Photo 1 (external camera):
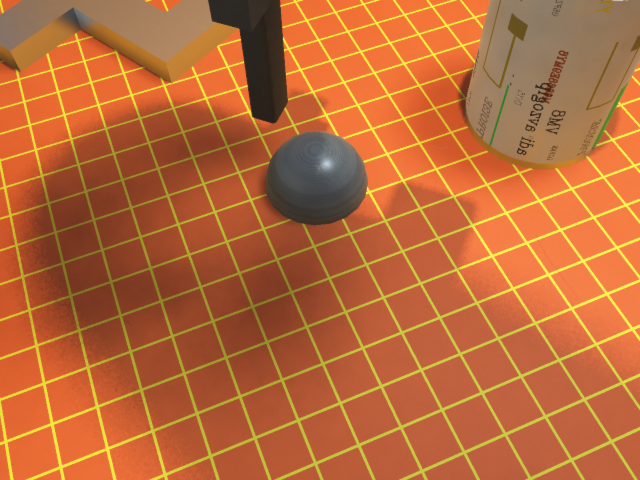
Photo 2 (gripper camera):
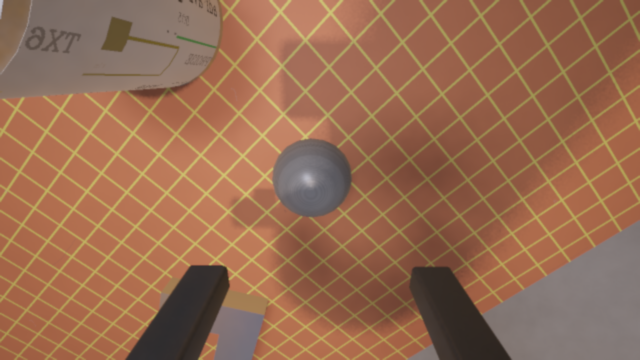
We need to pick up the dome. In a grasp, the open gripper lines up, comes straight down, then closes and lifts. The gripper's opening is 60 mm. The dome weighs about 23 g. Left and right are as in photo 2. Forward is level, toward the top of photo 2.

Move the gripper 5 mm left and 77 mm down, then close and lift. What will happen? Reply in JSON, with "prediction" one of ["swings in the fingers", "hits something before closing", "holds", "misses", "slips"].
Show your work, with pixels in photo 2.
Open fingertips: [262, 186] and [361, 187]
Their height above the table: 18 mm
Way in: clear.
The fingers overlap it by 8 mm from their tips.
They meet a corner or a slope.
That's too steep for friction to hold.
Answer: {"prediction": "slips"}

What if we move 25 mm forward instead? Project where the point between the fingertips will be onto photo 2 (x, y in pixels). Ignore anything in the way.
[319, 209]

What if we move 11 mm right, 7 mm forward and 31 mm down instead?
[344, 213]

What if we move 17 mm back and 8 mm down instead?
[319, 297]

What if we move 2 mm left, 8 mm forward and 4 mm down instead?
[314, 249]

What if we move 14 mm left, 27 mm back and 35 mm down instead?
[291, 269]

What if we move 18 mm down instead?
[319, 244]

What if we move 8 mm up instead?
[319, 293]

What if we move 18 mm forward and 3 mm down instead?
[319, 224]
